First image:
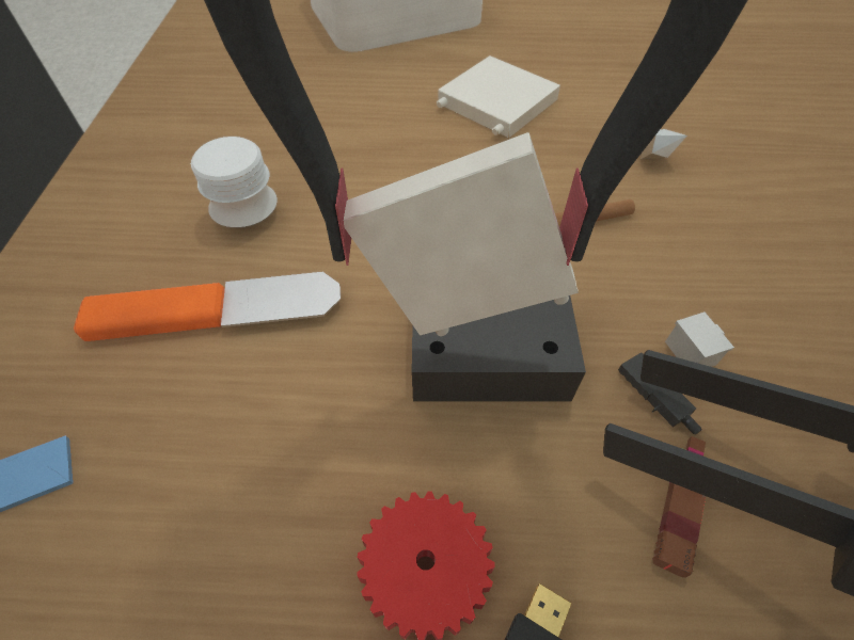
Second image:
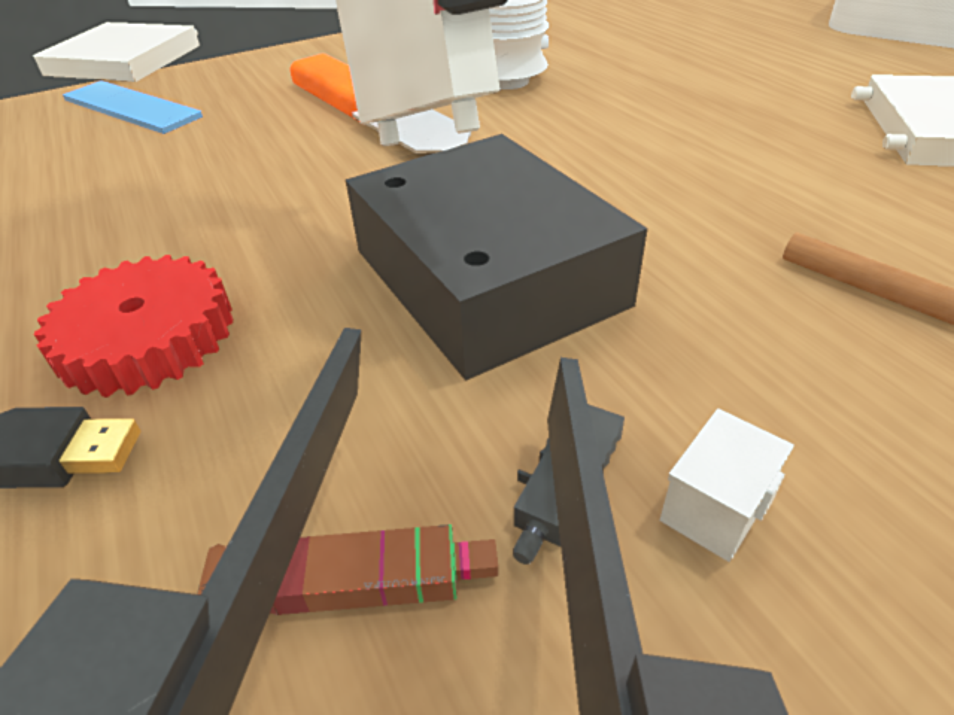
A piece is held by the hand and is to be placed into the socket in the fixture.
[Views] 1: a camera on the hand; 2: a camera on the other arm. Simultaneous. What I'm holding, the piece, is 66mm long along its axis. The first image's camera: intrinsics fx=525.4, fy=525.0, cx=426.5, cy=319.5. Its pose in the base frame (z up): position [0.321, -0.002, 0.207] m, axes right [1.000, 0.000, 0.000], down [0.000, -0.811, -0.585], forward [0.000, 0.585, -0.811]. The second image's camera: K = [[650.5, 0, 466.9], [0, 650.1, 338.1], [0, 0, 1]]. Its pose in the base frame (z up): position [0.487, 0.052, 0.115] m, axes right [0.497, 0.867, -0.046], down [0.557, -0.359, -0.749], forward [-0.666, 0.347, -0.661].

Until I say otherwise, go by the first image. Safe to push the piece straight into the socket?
No. Tilt the piece's top 25° to the right, pivoting on its lower end. Then push it straight in.
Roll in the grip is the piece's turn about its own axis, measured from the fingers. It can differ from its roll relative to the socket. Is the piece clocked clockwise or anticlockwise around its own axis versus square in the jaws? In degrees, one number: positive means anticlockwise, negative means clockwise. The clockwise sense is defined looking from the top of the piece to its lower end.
-1
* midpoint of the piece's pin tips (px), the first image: [500, 316]
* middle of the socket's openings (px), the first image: [493, 347]
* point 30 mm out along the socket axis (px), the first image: [502, 302]
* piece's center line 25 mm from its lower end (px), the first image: [477, 271]
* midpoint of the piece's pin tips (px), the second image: [424, 139]
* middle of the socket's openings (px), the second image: [432, 217]
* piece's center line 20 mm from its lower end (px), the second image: [409, 51]
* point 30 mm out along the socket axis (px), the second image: [422, 106]
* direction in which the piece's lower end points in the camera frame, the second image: [0.16, 0.94, 0.30]
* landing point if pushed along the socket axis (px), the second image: [432, 217]
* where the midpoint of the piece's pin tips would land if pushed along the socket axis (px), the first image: [494, 347]
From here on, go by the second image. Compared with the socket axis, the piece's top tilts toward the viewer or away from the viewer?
away
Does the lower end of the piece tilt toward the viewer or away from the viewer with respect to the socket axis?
toward
